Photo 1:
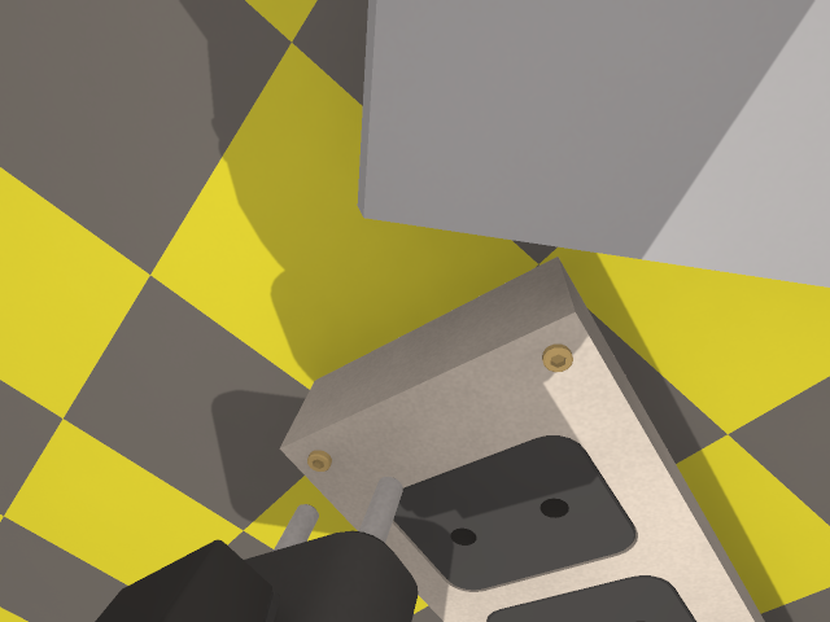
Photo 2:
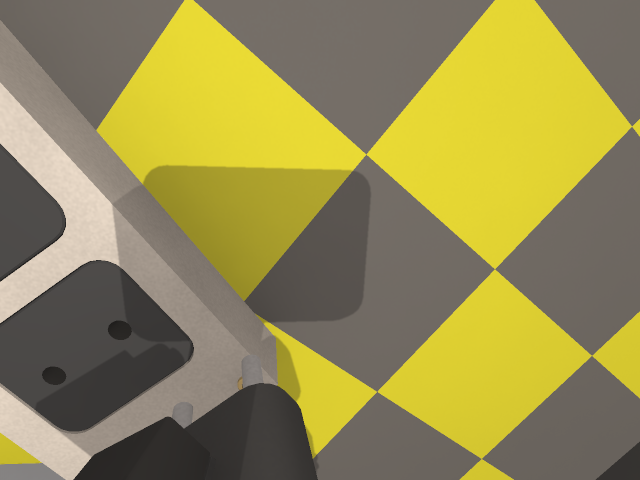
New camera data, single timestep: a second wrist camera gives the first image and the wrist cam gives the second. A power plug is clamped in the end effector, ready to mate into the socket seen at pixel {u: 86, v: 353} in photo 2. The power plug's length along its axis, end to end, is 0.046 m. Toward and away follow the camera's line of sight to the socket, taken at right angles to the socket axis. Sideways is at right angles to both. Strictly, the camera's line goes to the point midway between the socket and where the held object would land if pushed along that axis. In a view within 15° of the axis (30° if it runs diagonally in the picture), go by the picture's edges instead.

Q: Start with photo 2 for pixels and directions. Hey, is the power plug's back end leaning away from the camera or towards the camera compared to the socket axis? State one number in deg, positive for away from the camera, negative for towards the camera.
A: -0.1

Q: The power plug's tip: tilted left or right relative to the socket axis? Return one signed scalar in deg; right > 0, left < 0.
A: -6.1

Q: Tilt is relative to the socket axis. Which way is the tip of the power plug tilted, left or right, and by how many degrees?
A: Left, 6.1 degrees
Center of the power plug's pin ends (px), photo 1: [348, 498]
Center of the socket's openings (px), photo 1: [507, 523]
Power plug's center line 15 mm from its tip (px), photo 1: [314, 573]
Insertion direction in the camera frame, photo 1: [0.13, -0.47, 0.87]
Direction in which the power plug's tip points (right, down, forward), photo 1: [0.23, -0.42, 0.88]
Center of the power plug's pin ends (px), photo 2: [217, 384]
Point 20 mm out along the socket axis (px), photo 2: [37, 420]
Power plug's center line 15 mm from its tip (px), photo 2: [215, 438]
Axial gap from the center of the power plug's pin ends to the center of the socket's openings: 0.48 cm
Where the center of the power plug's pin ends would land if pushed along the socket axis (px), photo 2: [219, 371]
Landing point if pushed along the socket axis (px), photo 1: [354, 477]
